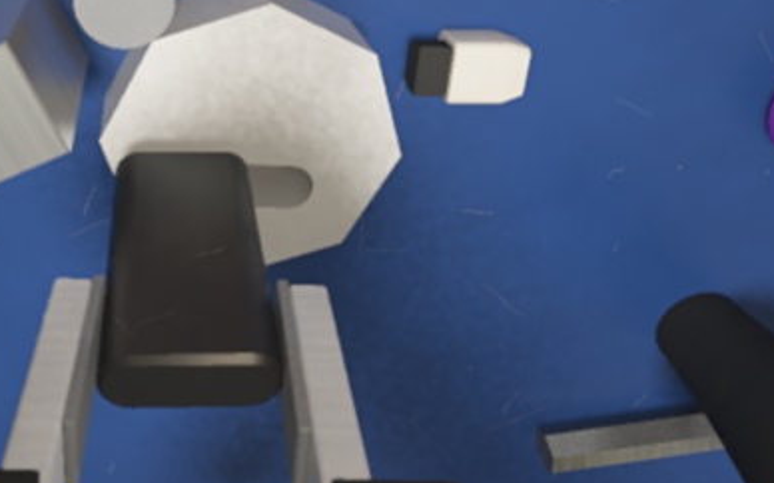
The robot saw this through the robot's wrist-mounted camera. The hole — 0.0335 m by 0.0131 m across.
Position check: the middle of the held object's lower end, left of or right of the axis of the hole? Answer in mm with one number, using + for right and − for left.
-17.0

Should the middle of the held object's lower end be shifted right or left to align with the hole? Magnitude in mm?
right, 17.0 mm

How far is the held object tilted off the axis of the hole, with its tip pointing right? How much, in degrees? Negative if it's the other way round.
+2

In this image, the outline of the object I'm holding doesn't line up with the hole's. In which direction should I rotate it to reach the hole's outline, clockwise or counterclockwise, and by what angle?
Clockwise, 4°.

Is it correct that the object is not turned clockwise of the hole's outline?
Yes

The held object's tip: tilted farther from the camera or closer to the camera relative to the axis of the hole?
closer

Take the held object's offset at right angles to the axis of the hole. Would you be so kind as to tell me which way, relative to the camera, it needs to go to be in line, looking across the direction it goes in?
Away from the camera

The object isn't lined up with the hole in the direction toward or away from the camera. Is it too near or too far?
Too near

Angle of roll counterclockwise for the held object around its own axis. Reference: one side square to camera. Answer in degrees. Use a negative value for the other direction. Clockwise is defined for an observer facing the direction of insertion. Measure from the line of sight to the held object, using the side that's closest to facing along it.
-3

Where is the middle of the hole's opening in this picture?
[251, 185]

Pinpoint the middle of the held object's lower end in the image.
[181, 170]

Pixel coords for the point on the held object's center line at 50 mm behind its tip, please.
[188, 324]

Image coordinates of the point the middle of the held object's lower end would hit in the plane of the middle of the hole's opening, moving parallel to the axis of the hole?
[180, 155]
